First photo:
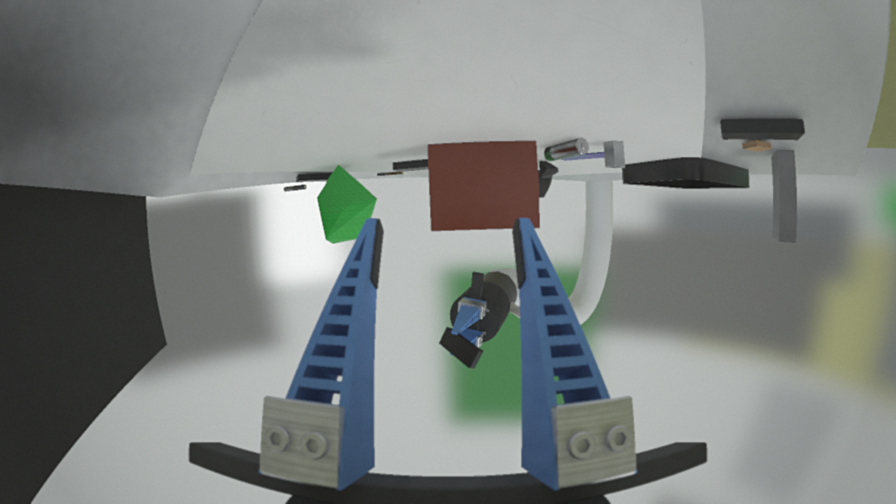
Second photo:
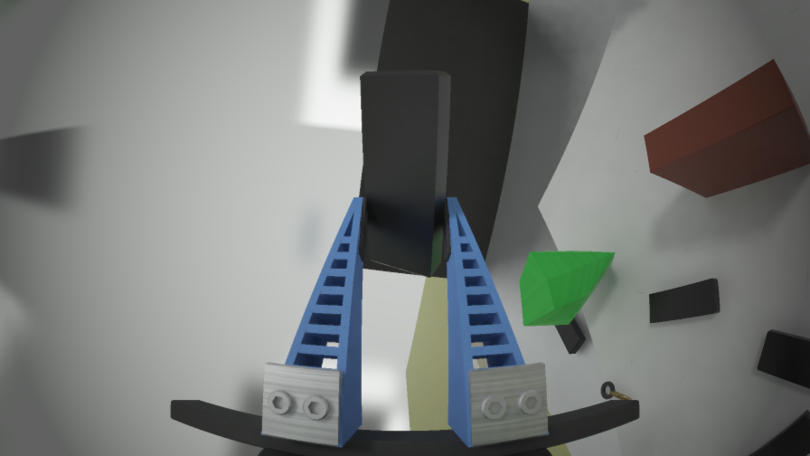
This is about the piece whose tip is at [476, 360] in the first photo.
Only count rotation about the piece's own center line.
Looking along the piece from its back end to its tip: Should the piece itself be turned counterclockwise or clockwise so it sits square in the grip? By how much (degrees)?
Clockwise, 26 degrees
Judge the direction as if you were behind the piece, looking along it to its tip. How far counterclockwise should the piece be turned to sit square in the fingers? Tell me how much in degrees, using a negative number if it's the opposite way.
-26
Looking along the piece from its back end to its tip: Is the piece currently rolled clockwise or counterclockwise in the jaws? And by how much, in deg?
Counterclockwise, 26 degrees
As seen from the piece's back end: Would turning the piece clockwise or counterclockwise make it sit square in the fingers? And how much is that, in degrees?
Clockwise, 26 degrees
